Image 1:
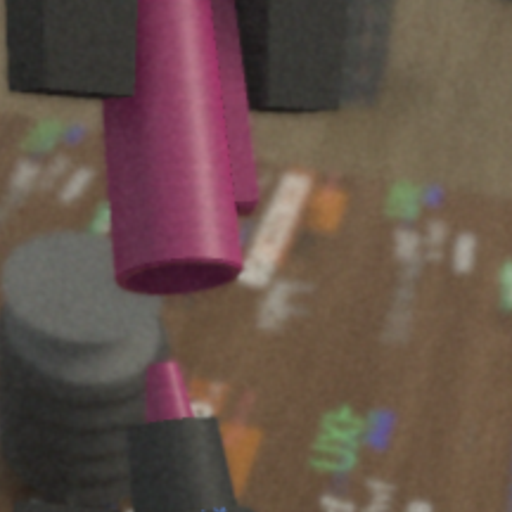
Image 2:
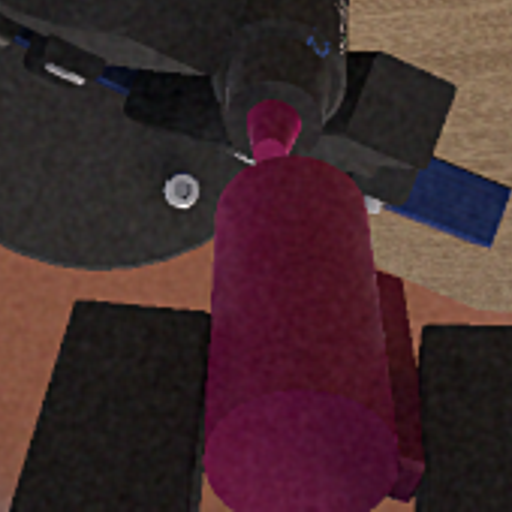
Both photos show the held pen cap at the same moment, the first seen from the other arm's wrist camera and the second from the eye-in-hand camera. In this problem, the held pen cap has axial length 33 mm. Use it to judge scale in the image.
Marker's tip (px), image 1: [162, 365]
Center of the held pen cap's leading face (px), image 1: [179, 279]
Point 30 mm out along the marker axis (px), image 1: [122, 78]
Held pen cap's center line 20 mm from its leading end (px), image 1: [160, 93]
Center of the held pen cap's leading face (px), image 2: [291, 218]
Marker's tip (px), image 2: [269, 153]
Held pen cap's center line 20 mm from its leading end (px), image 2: [297, 353]
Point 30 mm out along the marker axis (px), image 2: [246, 350]
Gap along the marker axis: 8.1 mm
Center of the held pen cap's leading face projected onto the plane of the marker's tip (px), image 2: [295, 171]
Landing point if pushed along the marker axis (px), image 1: [191, 360]

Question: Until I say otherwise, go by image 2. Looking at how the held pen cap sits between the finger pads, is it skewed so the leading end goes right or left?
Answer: Left

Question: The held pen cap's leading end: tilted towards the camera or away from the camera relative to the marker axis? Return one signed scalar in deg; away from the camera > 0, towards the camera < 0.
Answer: +1

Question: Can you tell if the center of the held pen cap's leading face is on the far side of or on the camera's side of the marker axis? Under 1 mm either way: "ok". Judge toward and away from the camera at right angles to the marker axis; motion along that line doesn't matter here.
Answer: Far side

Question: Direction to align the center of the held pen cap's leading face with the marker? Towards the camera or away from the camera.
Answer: Towards

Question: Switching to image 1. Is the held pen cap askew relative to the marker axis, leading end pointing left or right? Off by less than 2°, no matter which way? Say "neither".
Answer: Left
